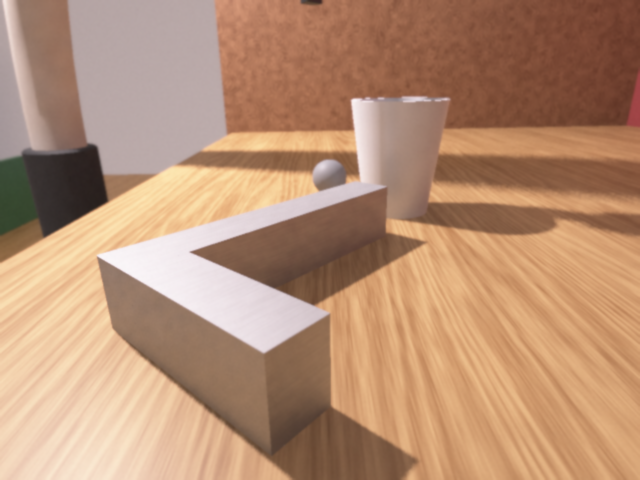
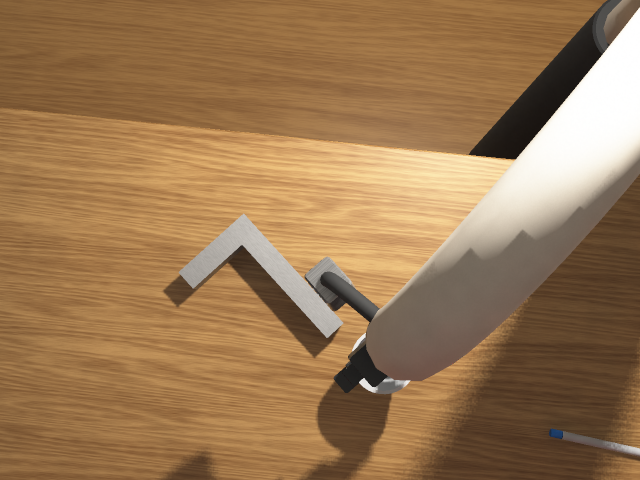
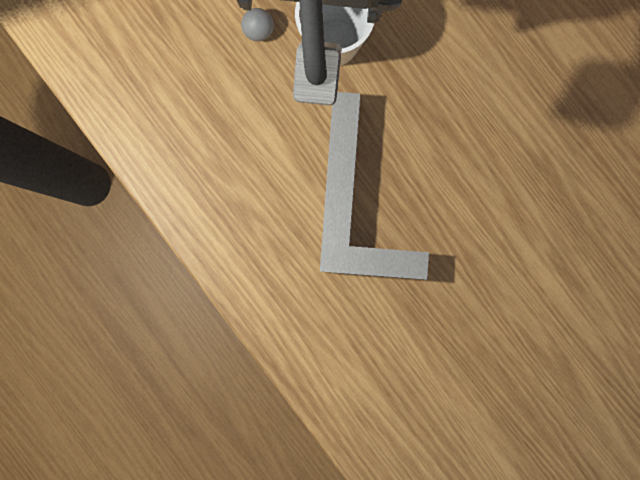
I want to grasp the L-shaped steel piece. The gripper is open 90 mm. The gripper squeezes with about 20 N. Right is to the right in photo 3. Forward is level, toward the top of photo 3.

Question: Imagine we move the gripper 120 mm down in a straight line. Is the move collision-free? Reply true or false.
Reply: false
